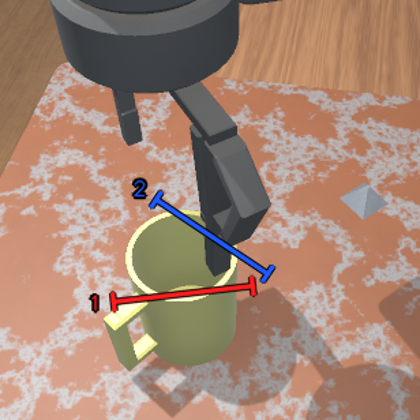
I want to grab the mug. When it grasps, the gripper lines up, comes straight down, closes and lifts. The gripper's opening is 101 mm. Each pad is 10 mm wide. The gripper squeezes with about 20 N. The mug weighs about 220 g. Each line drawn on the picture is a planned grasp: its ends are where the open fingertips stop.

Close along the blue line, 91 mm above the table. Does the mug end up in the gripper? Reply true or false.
false
